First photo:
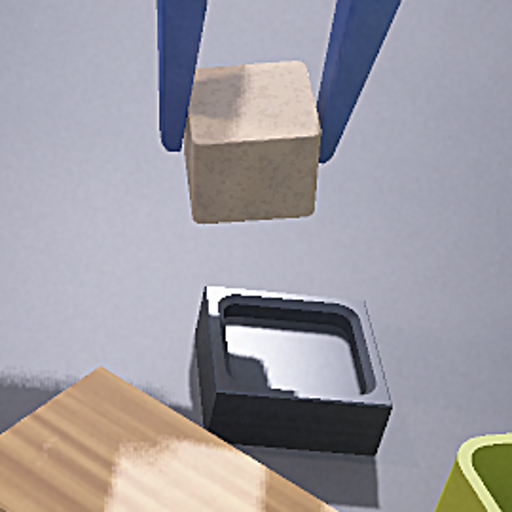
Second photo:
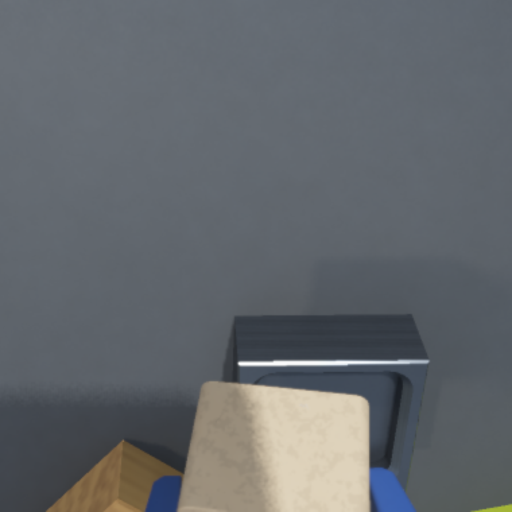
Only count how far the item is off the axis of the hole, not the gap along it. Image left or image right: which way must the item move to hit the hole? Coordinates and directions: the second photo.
Image right
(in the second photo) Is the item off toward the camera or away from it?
toward
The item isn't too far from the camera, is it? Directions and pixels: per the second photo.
No, it isn't.
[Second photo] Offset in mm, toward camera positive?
28 mm
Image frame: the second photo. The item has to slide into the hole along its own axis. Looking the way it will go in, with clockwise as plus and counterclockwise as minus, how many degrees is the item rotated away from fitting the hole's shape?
-2.0°
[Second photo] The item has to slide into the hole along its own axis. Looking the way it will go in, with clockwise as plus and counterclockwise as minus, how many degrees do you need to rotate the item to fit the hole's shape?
+2.0°
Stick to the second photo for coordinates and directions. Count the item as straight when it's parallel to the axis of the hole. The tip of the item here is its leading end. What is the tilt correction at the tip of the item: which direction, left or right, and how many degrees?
Left, 11.4°
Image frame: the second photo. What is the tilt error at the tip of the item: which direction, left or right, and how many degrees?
Right, 11.4°
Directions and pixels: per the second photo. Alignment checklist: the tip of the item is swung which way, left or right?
right
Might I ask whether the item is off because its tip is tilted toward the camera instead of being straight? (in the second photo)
Yes
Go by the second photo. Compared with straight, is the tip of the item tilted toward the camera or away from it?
The tip is tilted 6.3° toward the camera.
